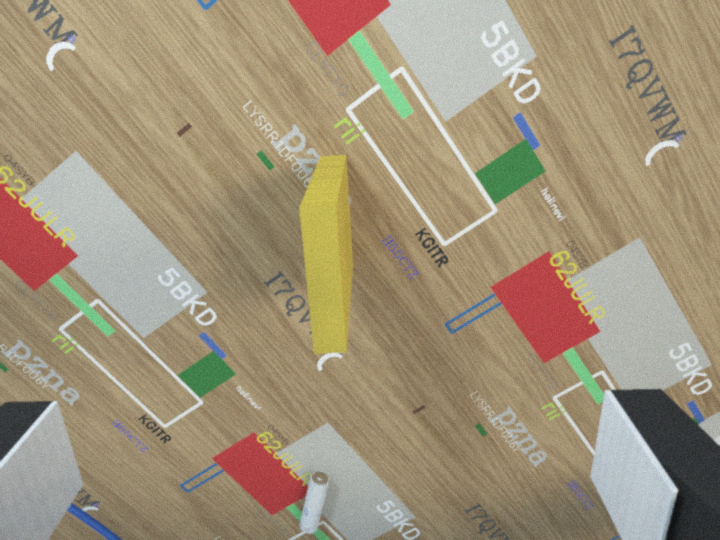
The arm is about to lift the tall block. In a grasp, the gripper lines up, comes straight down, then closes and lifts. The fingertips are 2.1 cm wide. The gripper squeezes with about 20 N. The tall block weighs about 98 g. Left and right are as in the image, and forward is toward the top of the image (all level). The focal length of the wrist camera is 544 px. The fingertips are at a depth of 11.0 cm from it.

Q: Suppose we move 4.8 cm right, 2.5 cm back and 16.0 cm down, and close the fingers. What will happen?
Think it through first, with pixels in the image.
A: Open fingertips: [343, 260] and [561, 254]
Their height above the table: 7.0 cm
Way in: a finger hits the tall block at [338, 267].
Answer: A finger hits the tall block on the way in.
